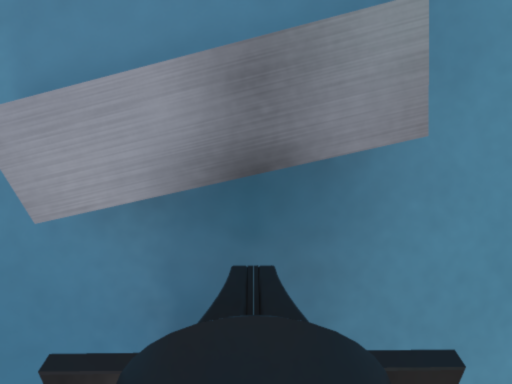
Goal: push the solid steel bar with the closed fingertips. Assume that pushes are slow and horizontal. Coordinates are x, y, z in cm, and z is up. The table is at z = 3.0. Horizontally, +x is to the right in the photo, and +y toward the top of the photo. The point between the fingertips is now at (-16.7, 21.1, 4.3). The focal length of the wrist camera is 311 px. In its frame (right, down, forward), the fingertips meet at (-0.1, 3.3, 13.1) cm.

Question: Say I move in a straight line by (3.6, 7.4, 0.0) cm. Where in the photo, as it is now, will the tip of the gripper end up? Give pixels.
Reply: (366, 85)

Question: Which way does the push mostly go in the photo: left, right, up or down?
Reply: up

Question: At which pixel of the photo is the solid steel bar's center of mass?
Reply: (207, 117)

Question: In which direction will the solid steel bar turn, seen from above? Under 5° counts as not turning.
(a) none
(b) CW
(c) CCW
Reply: c
